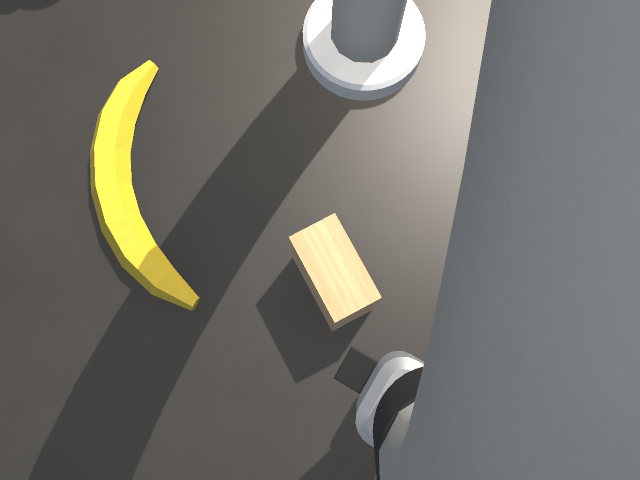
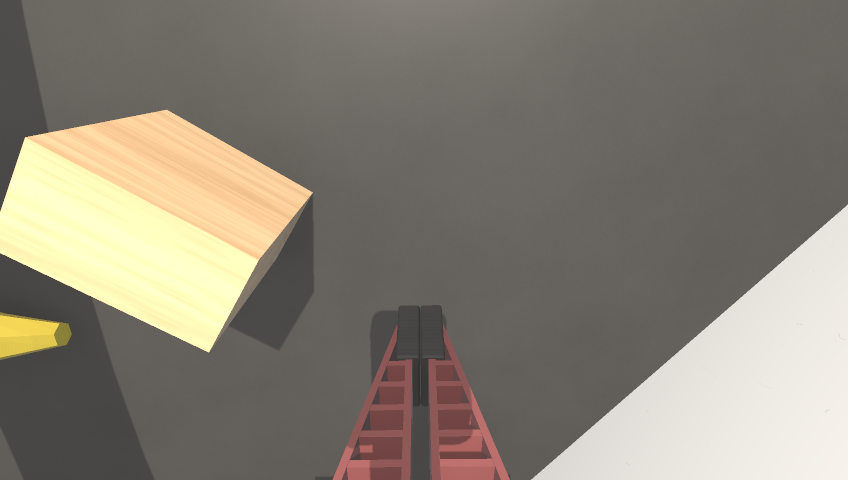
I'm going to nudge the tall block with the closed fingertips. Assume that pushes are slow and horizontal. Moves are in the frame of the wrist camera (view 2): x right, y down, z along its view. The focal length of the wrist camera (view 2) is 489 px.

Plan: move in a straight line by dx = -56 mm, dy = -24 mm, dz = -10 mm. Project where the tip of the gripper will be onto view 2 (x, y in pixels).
(233, 252)

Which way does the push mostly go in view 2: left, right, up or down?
left

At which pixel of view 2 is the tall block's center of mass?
(184, 214)

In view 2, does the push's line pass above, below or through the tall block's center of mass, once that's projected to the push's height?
Through it

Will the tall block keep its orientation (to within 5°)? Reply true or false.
true
